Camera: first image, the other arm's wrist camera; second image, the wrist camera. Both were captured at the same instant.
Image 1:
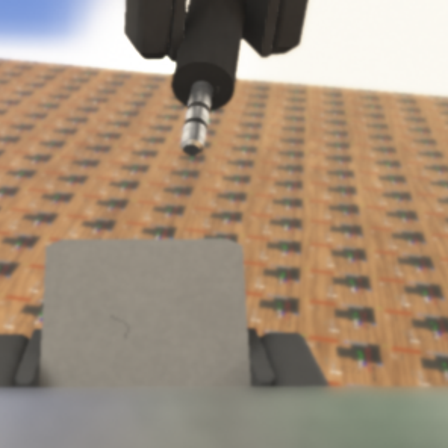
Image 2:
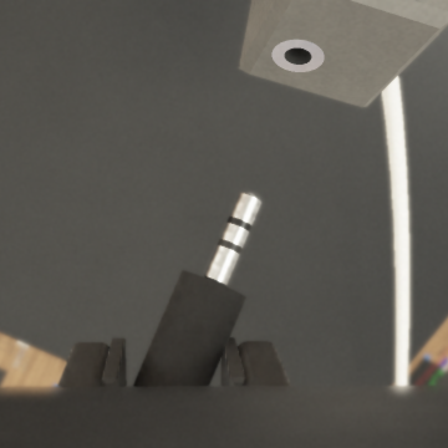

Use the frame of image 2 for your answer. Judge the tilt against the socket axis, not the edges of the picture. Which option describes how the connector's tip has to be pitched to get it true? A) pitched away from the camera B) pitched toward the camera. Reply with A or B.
A

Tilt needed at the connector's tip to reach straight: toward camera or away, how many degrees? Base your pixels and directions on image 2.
Away, 11°

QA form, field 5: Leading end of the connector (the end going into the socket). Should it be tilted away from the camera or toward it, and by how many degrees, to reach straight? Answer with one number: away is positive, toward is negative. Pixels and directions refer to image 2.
11°

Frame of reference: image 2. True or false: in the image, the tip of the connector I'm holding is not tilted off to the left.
True

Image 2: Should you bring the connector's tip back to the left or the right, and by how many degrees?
The left, 13°

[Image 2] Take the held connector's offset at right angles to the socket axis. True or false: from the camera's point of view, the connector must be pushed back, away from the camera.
False

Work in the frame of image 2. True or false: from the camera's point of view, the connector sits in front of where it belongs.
False

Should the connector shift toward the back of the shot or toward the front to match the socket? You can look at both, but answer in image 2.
Toward the front

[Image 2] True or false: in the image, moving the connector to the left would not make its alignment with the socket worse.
False

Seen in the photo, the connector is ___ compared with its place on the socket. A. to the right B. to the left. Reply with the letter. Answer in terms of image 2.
B
